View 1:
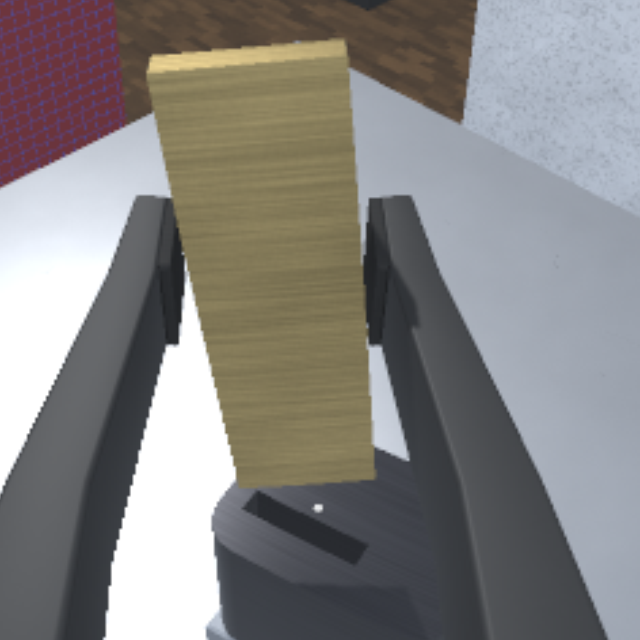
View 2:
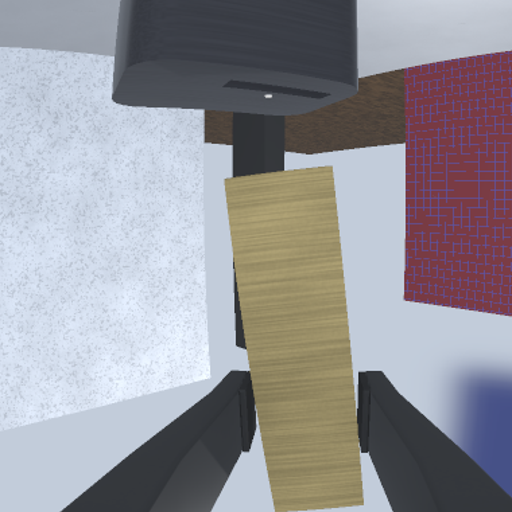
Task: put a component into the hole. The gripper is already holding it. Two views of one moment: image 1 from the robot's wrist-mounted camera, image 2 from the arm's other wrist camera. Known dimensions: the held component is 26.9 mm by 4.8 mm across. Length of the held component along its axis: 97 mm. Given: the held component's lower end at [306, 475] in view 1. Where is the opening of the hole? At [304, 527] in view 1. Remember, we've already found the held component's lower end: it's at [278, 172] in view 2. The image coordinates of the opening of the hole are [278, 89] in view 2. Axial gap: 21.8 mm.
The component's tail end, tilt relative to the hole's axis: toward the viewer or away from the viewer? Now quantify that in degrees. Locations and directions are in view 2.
1° away

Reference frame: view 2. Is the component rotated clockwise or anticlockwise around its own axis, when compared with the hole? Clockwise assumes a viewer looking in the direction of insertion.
anticlockwise

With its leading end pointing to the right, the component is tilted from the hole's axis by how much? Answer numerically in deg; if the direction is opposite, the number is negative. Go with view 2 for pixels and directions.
-6

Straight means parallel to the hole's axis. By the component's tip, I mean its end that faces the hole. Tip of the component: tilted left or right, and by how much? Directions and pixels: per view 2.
Left by 6°
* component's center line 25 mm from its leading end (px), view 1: [295, 399]
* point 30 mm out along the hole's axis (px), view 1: [308, 452]
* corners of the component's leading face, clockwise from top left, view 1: [239, 469], [373, 460], [375, 479], [239, 488]
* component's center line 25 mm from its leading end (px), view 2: [289, 269]
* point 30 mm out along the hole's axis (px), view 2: [278, 204]
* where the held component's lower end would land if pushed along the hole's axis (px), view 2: [278, 89]
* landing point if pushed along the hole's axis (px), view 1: [304, 527]
